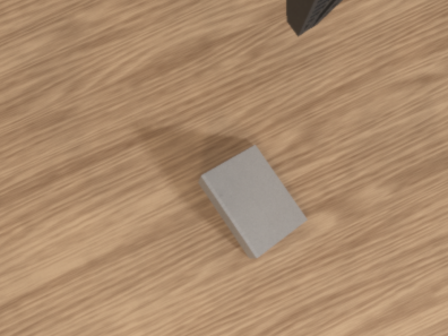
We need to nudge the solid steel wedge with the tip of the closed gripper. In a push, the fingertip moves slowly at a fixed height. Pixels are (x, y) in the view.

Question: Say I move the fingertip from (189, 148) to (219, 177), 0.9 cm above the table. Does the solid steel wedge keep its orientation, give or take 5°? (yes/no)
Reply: yes
